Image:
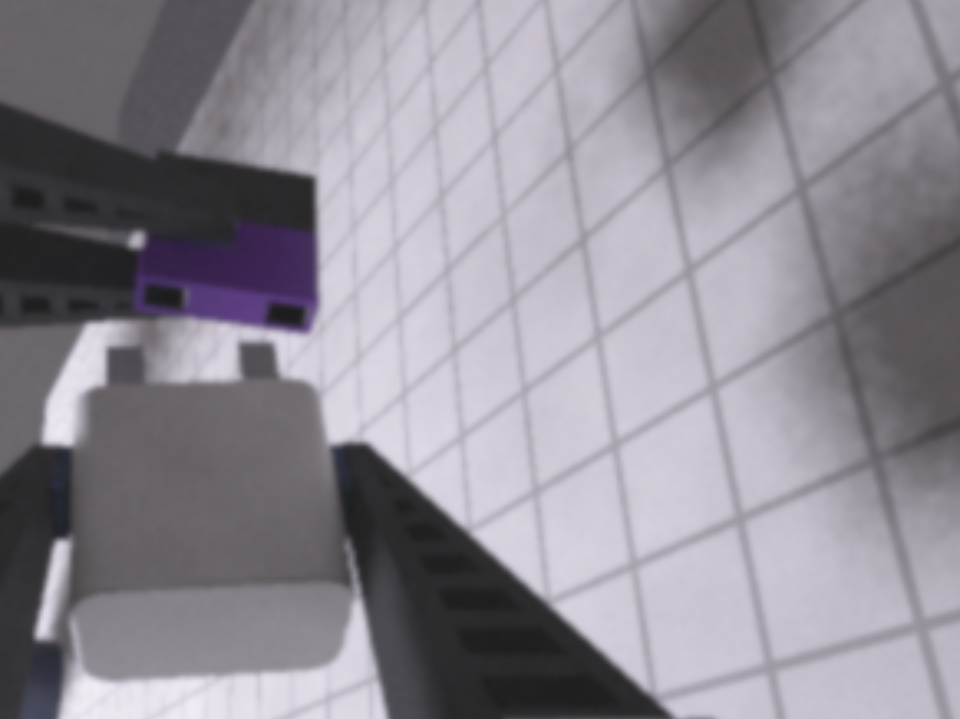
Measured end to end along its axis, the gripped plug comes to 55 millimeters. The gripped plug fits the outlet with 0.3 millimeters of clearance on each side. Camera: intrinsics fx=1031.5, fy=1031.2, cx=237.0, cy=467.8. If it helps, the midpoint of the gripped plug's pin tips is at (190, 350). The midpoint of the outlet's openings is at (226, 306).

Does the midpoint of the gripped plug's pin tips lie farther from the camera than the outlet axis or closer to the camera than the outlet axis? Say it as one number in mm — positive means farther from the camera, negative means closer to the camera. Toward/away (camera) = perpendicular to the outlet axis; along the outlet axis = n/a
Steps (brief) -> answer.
Tip at (190, 350), outlet at (226, 306)
Gap along the axis ≈ 12.9 mm
Pushed straight in, it lands at (195, 300)
Its miss has a component of 3.2 px closer to the camera
Scale that way ≈ 4.33 px/mm
Offset = 3.2 / 4.33 = 0.7 mm
Answer: -0.7
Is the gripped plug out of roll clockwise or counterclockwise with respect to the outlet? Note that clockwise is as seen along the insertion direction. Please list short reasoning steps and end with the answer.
Across its tip, its midline runs from (106, 353) to (273, 347)
Matched to the outlet, that would run from (106, 345) to (272, 354)
So it's rolled about 7° counterclockwise
Answer: counterclockwise
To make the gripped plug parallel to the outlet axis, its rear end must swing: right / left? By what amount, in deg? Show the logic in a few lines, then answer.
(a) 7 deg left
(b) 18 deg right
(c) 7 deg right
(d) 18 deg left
Tip at (190, 350)
50 mm back along its center line: (210, 603)
If it were straight, that would be at (167, 598)
The difference has a component of 43.4 px right
At about 7.24 px/mm, that's 43.4 / 7.24 = 6.0 mm
Its rear end leans asin(6.0 / 50) = 7° that way, so its tip points left
Answer: a
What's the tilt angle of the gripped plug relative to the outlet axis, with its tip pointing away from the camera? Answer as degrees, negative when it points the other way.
-1
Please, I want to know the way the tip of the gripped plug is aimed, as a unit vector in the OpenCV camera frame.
[-0.08, -0.77, 0.63]
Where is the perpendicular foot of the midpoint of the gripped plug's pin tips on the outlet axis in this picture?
(223, 356)
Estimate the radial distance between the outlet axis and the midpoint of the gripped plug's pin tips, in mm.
5.6
